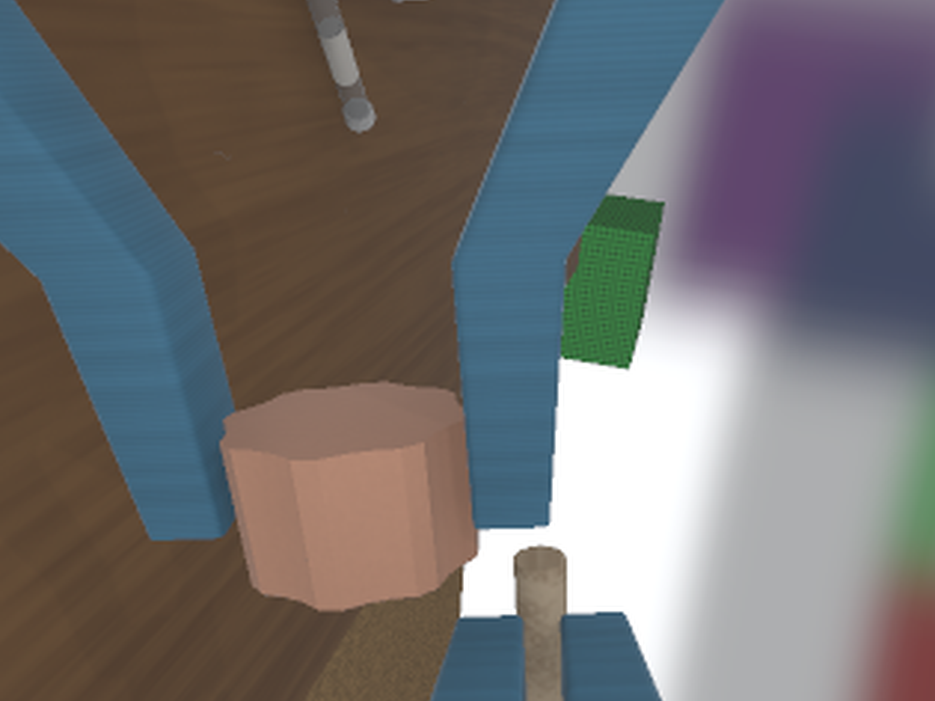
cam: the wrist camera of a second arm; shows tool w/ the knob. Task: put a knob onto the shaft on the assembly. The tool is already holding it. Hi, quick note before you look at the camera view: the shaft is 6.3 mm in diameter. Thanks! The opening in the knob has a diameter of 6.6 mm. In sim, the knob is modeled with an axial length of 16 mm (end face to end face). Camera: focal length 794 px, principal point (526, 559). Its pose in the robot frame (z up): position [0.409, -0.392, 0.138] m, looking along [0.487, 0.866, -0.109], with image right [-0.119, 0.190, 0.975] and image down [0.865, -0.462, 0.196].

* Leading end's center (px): (366, 552)
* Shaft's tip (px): (539, 557)
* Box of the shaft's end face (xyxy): [513, 545, 566, 570]
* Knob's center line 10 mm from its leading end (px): (354, 472)
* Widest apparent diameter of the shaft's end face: 53 px
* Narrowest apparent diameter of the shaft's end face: 24 px
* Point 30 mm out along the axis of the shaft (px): (531, 296)
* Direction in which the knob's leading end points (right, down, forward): [0.04, 0.89, 0.46]
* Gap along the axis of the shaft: 2.3 mm
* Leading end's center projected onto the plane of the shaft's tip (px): (368, 570)
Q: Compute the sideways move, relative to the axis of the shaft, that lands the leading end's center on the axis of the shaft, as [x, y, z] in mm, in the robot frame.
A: [-3.1, 5.7, 19.2]
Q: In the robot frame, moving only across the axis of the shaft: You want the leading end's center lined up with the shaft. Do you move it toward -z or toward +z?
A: +z
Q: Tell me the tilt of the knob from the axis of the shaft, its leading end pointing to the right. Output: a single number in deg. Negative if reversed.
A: 0
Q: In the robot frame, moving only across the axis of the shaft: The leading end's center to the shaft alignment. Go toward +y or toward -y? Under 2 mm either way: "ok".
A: +y
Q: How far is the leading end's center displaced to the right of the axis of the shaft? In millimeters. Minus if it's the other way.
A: -20.3
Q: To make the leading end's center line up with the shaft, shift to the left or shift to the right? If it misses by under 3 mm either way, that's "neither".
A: Right
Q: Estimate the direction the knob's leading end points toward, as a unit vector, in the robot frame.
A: [0.99, 0.00, 0.16]
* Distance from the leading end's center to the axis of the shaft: 20.3 mm
